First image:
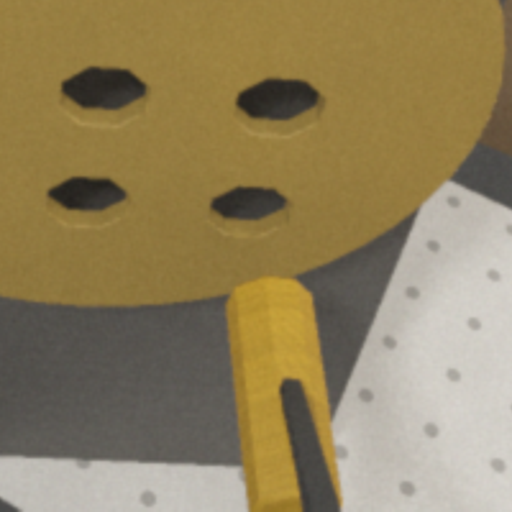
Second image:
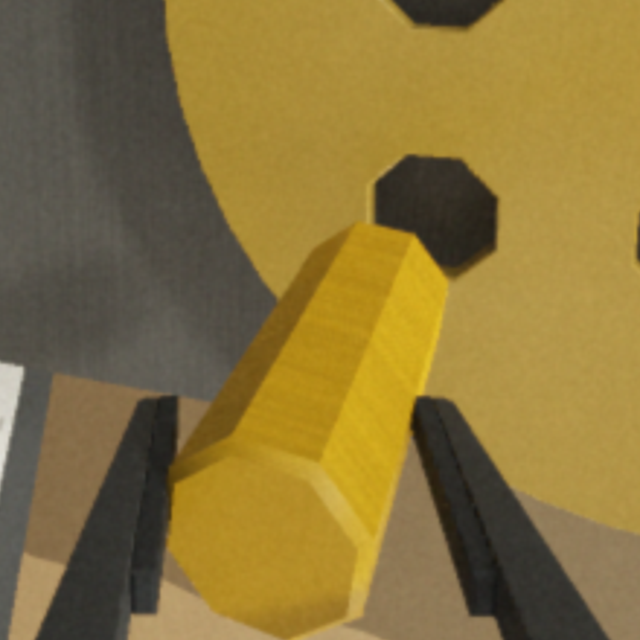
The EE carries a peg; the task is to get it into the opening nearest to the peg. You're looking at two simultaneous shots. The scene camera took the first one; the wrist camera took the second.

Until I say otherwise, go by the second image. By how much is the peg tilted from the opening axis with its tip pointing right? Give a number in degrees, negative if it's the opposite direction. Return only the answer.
1
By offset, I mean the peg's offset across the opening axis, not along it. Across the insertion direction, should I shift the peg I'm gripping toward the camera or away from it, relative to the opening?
I should shift it toward the camera.
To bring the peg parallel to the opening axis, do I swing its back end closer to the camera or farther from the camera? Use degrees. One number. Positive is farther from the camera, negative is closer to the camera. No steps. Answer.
-2
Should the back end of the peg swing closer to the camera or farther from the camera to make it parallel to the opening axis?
Closer
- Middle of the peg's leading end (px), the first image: (267, 295)
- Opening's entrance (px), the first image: (249, 212)
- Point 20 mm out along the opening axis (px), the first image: (255, 277)
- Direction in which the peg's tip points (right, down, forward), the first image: [-0.04, -0.69, 0.72]
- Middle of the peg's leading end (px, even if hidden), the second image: (377, 286)
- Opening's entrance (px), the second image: (430, 217)
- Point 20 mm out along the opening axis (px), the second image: (415, 261)
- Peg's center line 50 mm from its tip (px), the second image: (279, 502)
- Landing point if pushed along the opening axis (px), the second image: (398, 235)
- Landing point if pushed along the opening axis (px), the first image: (260, 225)
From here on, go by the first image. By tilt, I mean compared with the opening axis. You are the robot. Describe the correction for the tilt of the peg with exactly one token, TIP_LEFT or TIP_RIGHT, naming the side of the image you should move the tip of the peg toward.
TIP_RIGHT
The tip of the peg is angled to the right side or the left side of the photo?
It is angled to the left side.
